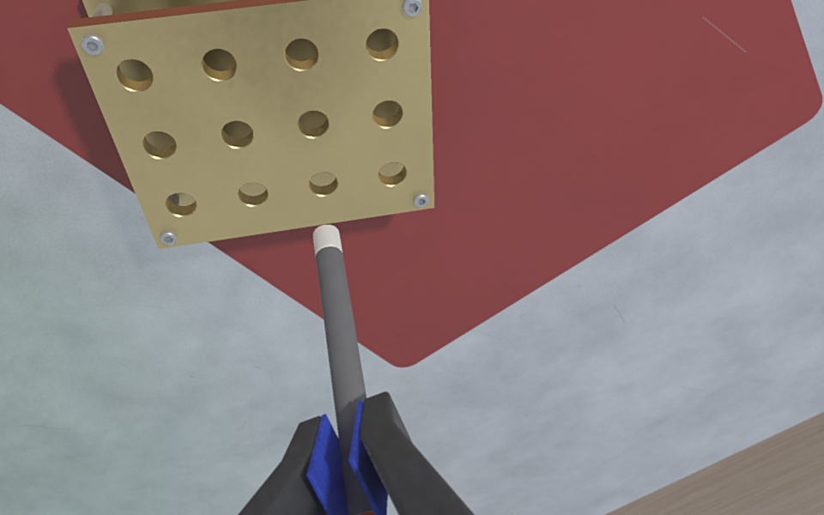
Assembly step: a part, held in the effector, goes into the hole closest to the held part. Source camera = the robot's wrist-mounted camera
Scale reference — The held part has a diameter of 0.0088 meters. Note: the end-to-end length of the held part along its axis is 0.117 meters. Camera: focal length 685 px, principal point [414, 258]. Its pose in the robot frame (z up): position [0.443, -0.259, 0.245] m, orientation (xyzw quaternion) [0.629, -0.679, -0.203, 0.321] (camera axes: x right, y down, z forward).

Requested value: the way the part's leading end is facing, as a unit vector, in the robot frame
[0.01, 0.01, -1.00]

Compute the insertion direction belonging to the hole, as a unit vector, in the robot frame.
[0.00, 0.00, -1.00]

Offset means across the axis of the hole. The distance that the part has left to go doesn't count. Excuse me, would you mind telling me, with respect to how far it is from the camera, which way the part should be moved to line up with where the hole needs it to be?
Farther from the camera

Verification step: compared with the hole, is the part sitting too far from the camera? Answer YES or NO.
NO

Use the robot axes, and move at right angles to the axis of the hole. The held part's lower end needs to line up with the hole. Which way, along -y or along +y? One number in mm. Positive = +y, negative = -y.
-2

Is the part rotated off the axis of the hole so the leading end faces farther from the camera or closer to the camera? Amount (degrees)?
closer, 0.4°

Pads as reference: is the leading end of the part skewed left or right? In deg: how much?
left, 0.4°

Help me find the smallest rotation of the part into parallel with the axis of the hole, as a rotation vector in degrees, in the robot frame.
[0, 0, 0]
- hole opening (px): [323, 184]
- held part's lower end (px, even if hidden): [325, 232]
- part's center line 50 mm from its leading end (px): [342, 347]
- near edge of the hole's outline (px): [322, 172]
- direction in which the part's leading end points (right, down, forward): [-0.19, -0.68, 0.71]
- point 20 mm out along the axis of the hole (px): [328, 218]
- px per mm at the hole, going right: 2.7
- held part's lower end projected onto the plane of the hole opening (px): [317, 173]
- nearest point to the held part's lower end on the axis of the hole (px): [332, 243]
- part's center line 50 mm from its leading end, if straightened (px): [341, 347]
